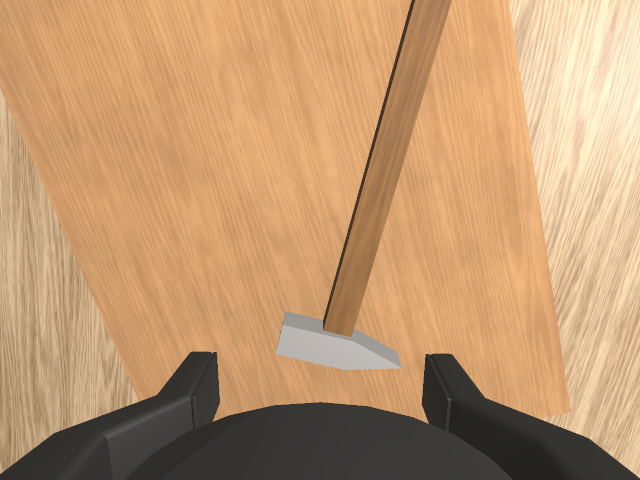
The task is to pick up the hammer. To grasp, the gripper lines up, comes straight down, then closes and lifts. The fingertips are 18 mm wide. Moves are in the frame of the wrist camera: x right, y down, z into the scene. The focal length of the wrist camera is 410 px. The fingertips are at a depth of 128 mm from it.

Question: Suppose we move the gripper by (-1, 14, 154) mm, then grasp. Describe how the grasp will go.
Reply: It's held firmly, and lifts cleanly.

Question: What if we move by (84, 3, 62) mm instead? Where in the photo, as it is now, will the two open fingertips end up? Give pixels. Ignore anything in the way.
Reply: (432, 339) and (570, 340)

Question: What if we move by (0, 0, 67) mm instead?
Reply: (253, 330) and (387, 331)

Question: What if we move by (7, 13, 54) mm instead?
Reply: (264, 365) and (408, 366)

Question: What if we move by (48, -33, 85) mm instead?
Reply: (351, 258) and (474, 259)

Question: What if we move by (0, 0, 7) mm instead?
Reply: (224, 370) and (417, 371)

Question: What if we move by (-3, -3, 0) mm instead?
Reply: (207, 367) and (412, 369)

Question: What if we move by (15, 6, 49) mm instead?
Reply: (280, 354) and (428, 355)
